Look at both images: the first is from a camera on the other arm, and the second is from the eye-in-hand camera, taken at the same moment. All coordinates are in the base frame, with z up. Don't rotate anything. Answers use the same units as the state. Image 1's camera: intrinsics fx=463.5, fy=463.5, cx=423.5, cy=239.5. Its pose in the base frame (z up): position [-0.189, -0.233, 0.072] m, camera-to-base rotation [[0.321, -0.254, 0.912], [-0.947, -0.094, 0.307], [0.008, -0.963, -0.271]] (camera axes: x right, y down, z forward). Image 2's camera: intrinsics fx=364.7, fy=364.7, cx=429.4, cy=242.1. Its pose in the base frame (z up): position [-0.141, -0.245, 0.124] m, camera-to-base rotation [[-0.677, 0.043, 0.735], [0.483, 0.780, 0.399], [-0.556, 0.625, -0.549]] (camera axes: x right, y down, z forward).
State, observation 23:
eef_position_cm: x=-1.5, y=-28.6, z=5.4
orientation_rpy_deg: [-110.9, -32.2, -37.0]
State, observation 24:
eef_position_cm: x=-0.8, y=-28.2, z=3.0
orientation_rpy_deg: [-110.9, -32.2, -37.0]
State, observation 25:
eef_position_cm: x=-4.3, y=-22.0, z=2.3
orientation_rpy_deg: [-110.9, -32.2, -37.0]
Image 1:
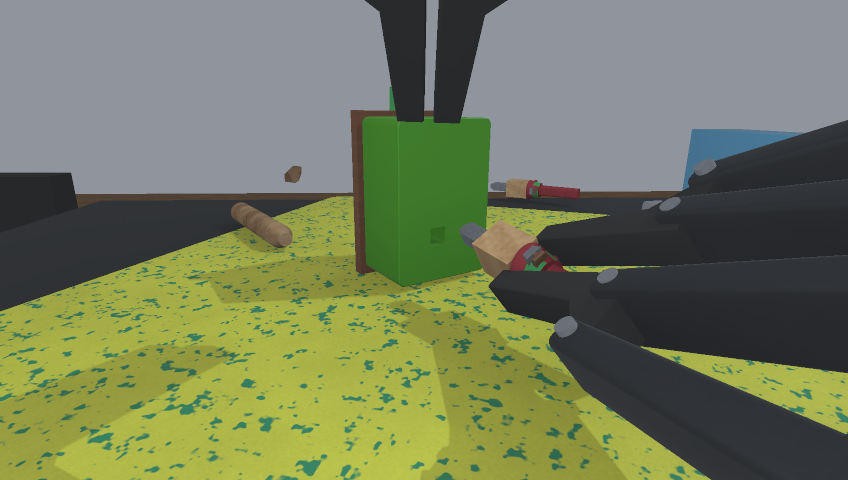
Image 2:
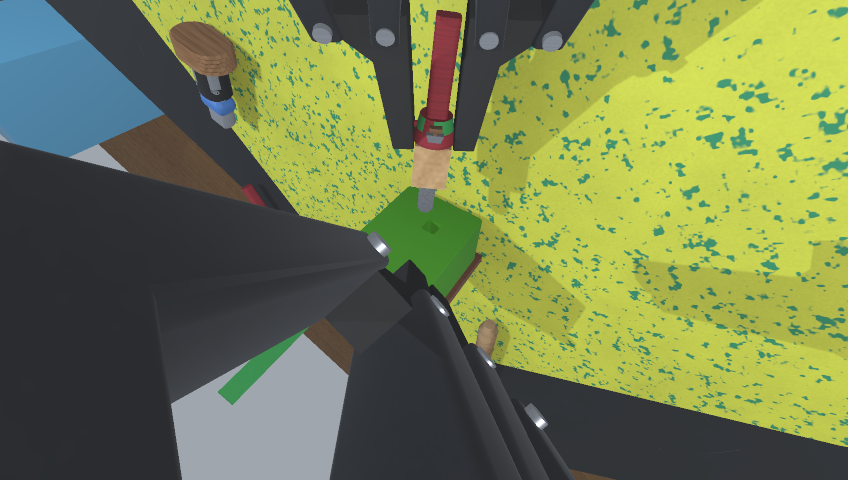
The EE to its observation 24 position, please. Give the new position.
x=-0.8, y=-28.2, z=3.0
